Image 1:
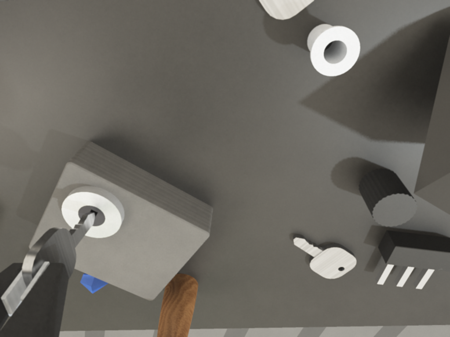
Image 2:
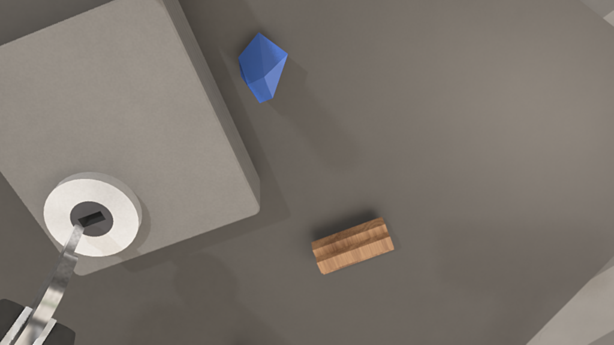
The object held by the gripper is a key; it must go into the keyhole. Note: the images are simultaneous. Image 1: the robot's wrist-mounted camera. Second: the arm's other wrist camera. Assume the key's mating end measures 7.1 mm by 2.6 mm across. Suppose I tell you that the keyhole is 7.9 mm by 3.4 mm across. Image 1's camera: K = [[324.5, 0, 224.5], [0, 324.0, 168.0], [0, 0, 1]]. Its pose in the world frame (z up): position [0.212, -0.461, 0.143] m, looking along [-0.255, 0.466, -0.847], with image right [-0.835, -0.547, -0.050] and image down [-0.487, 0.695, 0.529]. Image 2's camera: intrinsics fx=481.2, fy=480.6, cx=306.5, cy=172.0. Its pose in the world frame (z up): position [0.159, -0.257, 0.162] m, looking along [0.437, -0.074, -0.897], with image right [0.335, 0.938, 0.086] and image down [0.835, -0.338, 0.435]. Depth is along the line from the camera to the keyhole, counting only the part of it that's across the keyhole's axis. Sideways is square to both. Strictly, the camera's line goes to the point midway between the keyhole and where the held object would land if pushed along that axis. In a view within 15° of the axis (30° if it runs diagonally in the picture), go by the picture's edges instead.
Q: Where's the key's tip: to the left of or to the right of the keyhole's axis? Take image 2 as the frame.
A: left
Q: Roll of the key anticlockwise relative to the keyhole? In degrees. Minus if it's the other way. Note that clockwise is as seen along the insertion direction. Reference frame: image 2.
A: +33
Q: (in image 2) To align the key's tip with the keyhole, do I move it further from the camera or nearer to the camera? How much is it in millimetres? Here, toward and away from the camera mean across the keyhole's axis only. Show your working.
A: Image 2: tip at (78, 228), keyhole at (91, 219)
Image 1: tip at (92, 214), keyhole at (91, 216)
Let g be the gap along the axis, d the offset away from image 2's camera, and s the offset to the right in image 2
s ≈ -2.0 mm
In image 2 it looks 4.2 mm out along the axis: 0.58 g + 0.81 d + 0.01 s = 4.2
In image 1 it looks -0.8 mm out along the axis: 0.73 g - 0.56 d + 0.4 s = -0.8
Solving: g = 2.6 mm, d = 3.4 mm
Answer: 3.4 mm nearer
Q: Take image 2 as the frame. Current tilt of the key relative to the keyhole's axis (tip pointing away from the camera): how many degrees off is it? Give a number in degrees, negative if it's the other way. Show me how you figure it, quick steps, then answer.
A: If it were straight, the key would be seen about 37° from end-on
It's seen about 40° from end-on
Its tail end leans 40 - 37 = 3° further from the camera, so its tip points nearer to the camera
Answer: -3
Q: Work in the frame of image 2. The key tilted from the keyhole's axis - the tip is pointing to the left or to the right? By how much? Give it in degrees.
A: 5° left
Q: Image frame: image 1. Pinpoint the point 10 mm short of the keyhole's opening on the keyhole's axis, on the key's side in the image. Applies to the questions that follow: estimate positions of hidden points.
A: (82, 230)
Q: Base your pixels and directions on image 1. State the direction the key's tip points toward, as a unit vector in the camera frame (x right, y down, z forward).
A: [0.13, -0.48, 0.87]
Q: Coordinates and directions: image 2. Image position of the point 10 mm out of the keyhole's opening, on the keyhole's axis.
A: (81, 236)
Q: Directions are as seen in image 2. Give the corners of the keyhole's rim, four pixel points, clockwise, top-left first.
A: (77, 219), (100, 210), (106, 219), (83, 227)
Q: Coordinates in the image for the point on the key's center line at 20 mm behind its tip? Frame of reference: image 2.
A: (57, 272)
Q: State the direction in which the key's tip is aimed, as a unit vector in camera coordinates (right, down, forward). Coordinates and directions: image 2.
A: [-0.12, -0.51, 0.85]
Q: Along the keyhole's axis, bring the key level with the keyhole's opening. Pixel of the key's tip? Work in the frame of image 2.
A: (81, 223)
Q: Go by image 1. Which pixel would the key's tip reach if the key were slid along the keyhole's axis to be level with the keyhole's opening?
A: (94, 210)
